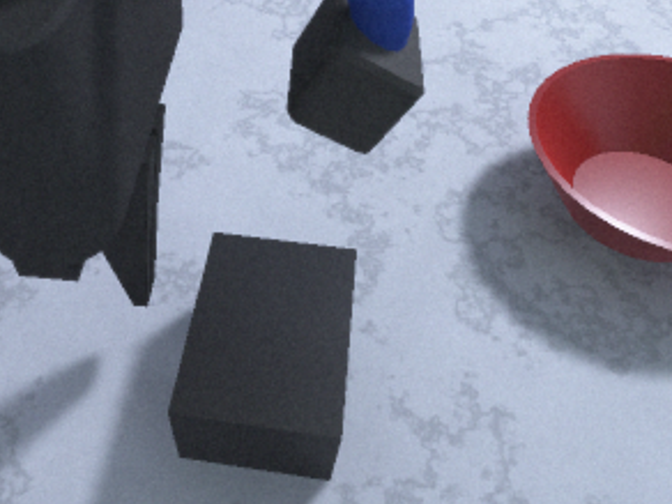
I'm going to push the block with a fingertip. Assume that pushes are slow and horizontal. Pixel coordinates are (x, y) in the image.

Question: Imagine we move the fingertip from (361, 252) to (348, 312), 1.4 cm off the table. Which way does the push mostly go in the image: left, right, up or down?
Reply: down

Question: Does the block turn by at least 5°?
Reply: Yes.
